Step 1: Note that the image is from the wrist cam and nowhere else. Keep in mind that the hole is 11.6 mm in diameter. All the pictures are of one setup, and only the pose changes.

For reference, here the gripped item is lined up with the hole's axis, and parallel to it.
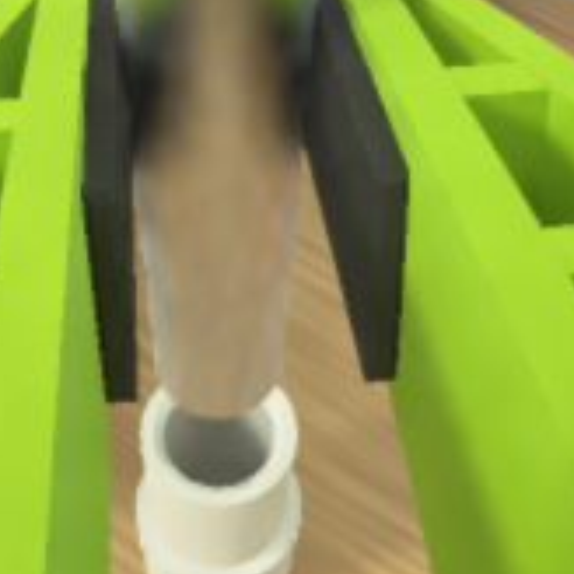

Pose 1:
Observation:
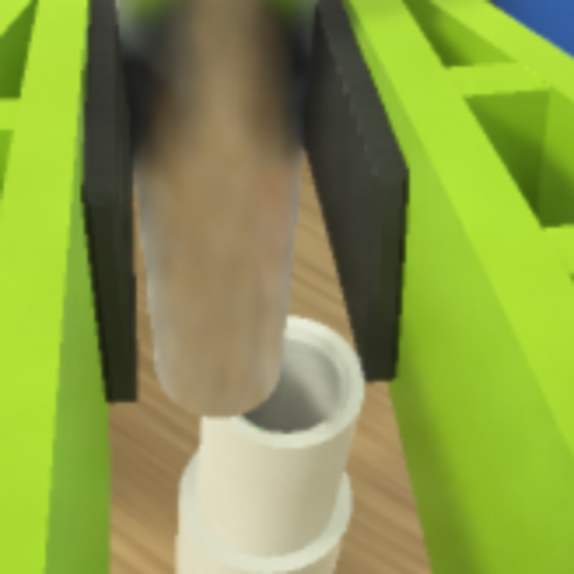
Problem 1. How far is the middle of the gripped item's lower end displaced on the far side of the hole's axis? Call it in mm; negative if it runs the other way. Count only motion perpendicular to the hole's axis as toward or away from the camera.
-6.0

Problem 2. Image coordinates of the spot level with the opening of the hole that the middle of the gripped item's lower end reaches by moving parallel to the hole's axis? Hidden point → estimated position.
(213, 423)

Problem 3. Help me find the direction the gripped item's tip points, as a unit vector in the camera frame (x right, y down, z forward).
[0.05, 0.65, 0.76]

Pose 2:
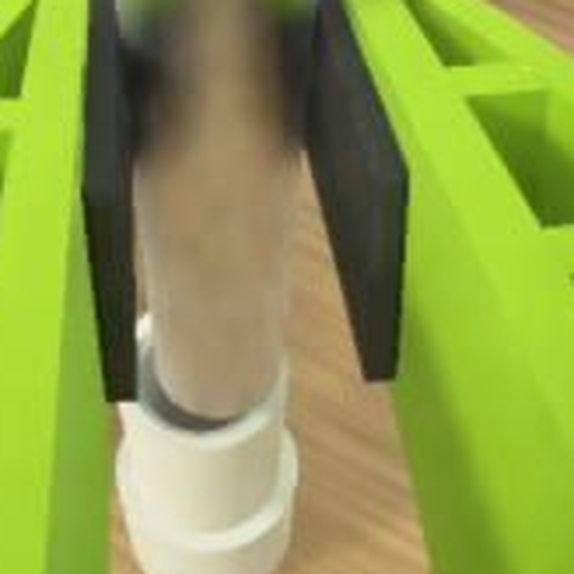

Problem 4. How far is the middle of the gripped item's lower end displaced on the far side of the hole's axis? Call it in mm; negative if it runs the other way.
-0.8

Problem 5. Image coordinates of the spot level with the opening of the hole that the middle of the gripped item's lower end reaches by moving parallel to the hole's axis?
(219, 377)

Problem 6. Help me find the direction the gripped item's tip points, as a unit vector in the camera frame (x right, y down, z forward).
[0.05, 0.65, 0.76]

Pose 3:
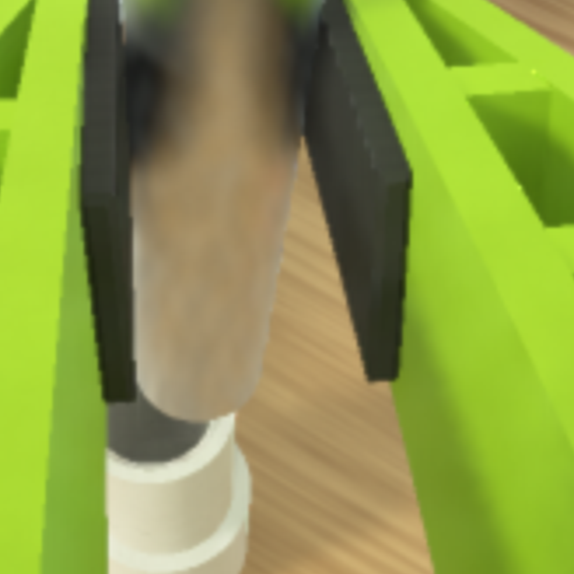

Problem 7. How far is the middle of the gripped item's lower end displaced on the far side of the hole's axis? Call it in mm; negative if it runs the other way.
0.3

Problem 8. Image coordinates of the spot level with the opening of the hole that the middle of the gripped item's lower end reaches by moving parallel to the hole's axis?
(199, 398)

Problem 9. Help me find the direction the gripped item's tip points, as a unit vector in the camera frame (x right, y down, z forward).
[0.01, 0.66, 0.76]

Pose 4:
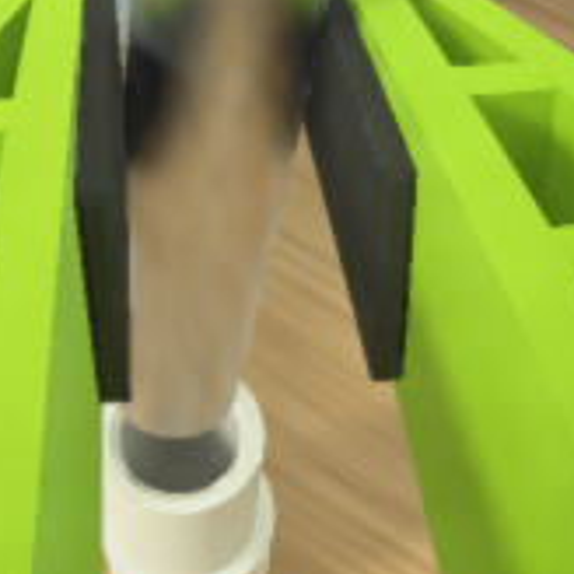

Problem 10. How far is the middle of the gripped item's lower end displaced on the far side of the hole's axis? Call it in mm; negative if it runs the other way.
1.5

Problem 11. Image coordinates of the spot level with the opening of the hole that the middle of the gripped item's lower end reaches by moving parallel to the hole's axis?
(177, 419)

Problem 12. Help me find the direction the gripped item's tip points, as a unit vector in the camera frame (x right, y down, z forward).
[-0.05, 0.69, 0.72]

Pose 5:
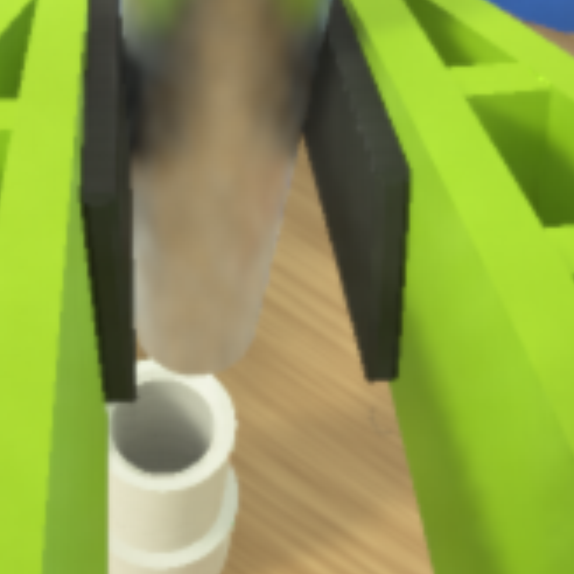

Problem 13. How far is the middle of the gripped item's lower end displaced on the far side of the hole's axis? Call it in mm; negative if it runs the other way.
0.4

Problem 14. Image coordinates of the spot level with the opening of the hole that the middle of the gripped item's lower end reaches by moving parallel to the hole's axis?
(186, 421)

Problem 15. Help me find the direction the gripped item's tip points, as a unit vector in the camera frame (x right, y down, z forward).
[0.00, 0.55, 0.84]

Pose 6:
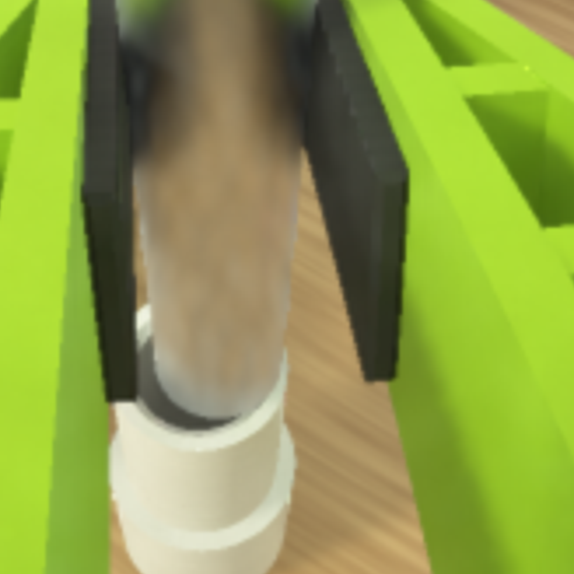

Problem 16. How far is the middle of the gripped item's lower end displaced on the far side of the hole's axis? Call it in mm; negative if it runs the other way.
0.6

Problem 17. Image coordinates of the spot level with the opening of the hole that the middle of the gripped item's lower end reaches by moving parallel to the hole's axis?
(218, 360)

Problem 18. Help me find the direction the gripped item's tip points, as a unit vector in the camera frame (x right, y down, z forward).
[0.05, 0.65, 0.76]

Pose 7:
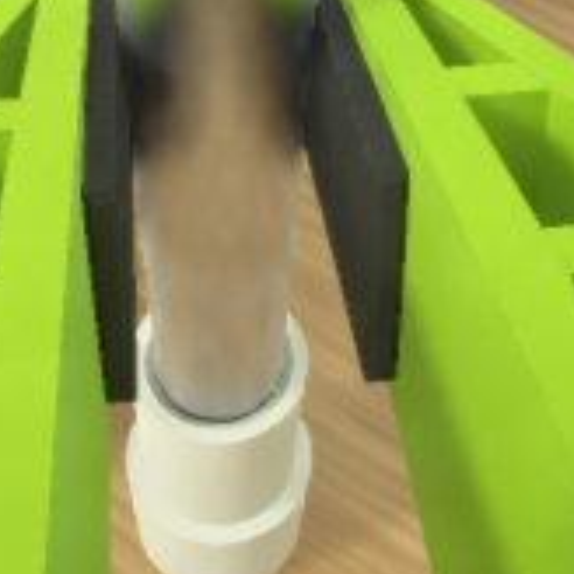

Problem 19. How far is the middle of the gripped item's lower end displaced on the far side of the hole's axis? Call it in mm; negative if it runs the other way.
0.0

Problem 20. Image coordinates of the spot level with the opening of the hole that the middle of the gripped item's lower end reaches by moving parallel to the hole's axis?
(218, 360)

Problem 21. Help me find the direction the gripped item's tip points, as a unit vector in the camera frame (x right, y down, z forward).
[0.05, 0.65, 0.76]
